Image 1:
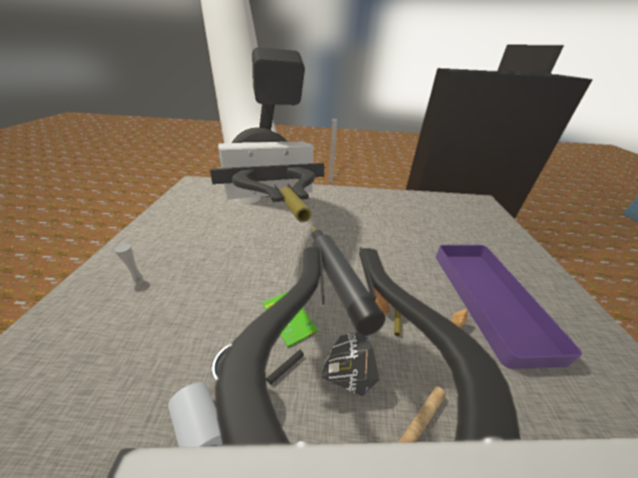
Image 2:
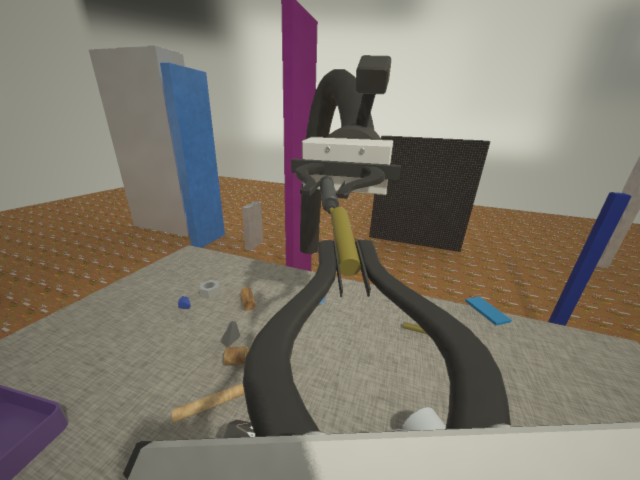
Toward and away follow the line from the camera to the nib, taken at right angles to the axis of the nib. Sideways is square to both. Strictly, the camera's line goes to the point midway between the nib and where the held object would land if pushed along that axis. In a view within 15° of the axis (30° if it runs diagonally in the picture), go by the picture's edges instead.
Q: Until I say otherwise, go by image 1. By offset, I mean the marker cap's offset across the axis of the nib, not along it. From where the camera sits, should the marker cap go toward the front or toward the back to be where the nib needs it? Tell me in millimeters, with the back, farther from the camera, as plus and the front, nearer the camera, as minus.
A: +4.7 mm
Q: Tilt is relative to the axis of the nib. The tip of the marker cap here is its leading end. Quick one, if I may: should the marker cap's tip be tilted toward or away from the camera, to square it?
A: Away
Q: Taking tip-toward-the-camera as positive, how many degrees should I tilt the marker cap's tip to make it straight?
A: -6 degrees
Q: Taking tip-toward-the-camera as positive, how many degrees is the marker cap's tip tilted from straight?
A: 6 degrees
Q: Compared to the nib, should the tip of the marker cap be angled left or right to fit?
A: Left.
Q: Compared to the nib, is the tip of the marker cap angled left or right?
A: Right.
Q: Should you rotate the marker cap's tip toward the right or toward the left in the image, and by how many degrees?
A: Toward the left, 4°
